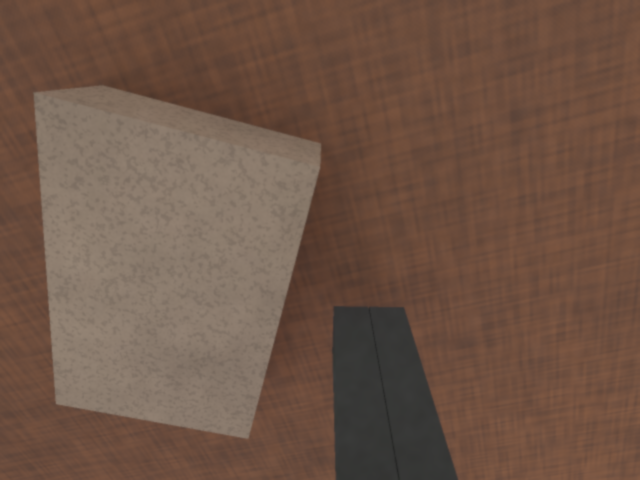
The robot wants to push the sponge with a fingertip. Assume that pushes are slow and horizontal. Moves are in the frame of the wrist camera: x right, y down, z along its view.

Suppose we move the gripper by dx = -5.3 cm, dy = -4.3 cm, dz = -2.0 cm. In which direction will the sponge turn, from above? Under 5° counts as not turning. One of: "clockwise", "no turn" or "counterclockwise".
counterclockwise

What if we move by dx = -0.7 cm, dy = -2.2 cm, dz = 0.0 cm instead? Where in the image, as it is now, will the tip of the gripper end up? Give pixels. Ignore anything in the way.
[345, 259]

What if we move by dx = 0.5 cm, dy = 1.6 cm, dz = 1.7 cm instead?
[375, 359]
